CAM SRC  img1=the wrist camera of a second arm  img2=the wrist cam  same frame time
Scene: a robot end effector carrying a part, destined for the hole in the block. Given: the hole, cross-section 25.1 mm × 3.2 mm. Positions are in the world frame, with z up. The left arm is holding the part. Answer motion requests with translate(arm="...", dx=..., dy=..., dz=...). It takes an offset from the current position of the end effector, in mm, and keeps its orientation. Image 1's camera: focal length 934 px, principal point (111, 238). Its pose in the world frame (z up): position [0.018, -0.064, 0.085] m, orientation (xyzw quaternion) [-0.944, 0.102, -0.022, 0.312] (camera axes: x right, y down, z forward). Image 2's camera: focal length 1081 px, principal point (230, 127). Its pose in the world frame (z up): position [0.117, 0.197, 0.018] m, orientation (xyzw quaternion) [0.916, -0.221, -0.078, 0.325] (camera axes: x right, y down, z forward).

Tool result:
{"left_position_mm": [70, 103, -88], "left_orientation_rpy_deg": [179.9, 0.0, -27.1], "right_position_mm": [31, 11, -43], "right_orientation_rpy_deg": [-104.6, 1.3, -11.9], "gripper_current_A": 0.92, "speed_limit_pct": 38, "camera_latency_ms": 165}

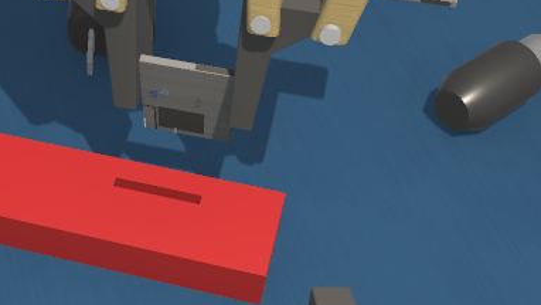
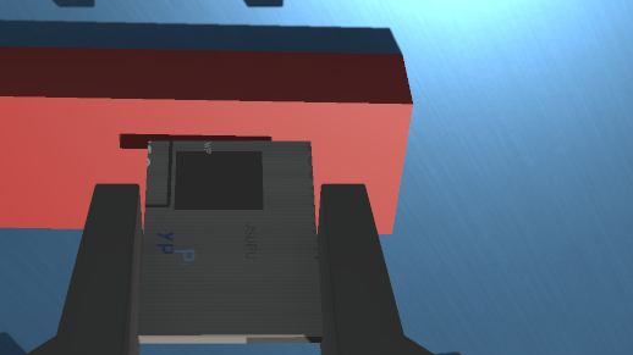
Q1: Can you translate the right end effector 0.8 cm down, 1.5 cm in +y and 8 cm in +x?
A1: translate(arm="right", dx=80, dy=15, dz=-8)
